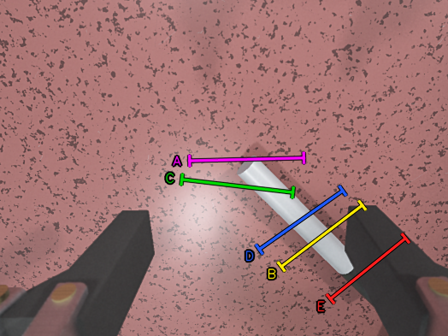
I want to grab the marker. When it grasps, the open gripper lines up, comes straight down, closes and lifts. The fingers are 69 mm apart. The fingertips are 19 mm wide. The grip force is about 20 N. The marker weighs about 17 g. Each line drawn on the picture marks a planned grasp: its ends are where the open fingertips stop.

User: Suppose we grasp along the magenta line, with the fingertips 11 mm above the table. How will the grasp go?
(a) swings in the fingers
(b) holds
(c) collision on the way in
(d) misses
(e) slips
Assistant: e
